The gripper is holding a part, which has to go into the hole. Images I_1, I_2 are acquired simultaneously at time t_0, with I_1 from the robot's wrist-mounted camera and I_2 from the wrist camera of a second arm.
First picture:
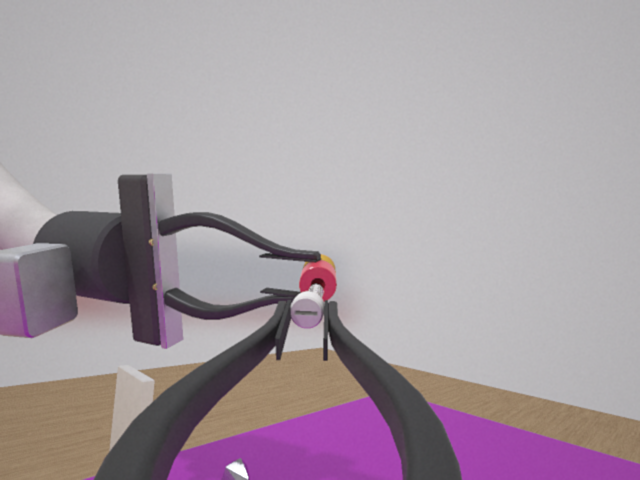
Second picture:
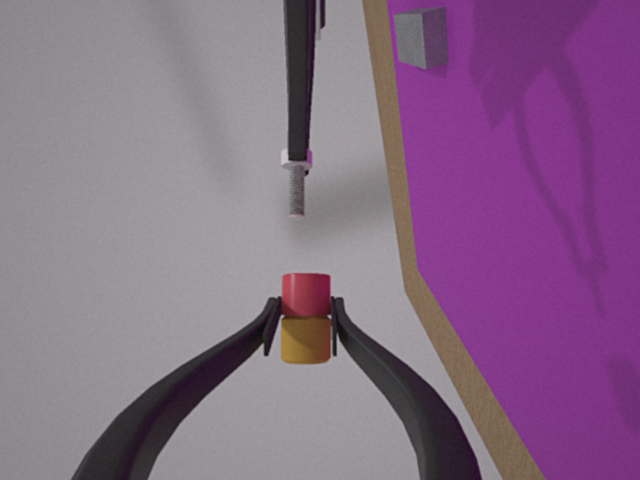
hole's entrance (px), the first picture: (317, 284)
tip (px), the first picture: (316, 291)
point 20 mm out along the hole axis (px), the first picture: (316, 295)
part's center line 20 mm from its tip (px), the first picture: (310, 303)
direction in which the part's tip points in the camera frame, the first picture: [0.12, -0.18, 0.98]
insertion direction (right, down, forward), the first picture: [0.01, -0.18, 0.98]
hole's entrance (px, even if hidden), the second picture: (306, 275)
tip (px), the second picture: (297, 217)
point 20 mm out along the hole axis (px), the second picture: (306, 233)
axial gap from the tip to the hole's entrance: 28.1 mm
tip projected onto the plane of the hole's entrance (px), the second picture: (296, 275)
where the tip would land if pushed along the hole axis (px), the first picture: (317, 277)

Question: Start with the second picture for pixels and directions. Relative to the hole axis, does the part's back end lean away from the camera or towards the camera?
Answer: towards

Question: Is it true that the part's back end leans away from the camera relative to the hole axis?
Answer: no

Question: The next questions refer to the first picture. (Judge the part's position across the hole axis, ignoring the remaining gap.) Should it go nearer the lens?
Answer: No
